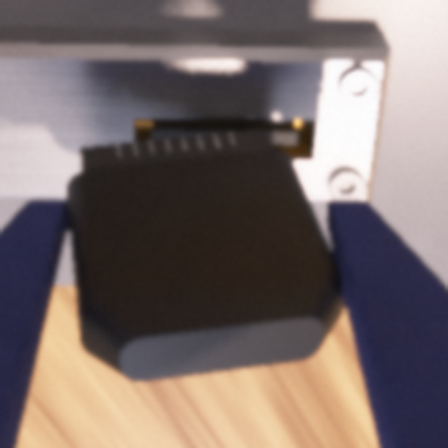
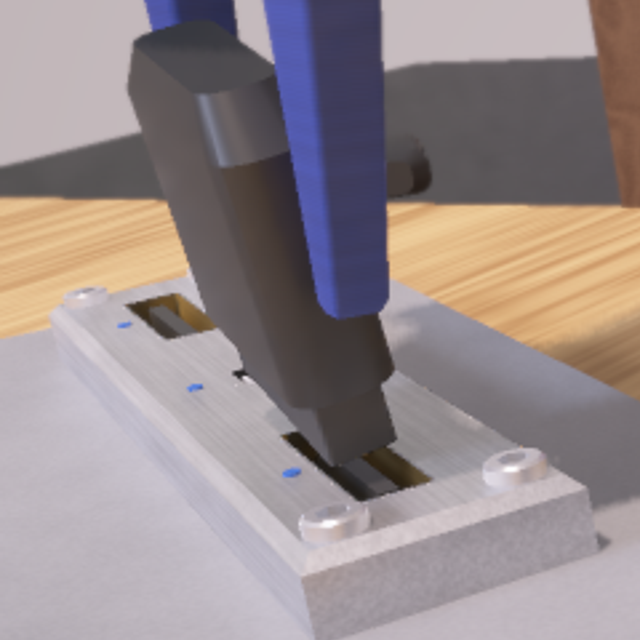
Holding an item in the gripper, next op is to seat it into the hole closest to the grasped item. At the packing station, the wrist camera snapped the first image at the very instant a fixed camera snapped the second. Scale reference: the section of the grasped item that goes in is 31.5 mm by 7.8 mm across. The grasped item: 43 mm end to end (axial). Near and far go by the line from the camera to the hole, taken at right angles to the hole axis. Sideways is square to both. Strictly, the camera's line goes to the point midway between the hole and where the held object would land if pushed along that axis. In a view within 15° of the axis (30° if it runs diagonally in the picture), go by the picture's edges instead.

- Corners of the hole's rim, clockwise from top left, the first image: [132, 117], [318, 120], [314, 161], [133, 158]
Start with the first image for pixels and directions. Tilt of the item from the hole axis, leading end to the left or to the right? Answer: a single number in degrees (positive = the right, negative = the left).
-10
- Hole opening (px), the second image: [353, 457]
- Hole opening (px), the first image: [224, 139]
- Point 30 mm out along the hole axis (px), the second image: [296, 199]
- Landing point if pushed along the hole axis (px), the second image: [326, 441]
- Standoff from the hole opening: 4.7 mm
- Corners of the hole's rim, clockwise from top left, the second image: [279, 436], [347, 417], [434, 481], [359, 503]
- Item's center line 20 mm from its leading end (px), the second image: [267, 249]
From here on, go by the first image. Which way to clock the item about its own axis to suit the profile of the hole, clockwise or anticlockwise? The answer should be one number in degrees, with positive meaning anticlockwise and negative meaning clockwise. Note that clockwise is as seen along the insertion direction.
-1
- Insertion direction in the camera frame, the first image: [0.00, -0.50, 0.86]
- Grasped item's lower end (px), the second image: [317, 403]
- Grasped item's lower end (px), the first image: [174, 155]
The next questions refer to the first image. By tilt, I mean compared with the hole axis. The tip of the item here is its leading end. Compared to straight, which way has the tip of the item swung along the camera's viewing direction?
Toward the camera
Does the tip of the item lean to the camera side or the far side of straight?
It leans to the camera side, by 7°.
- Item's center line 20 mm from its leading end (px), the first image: [194, 234]
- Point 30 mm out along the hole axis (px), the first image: [229, 240]
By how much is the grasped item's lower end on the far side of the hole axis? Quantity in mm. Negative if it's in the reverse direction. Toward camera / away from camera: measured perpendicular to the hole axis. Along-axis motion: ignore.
+0.4
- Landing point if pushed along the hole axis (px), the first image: [174, 142]
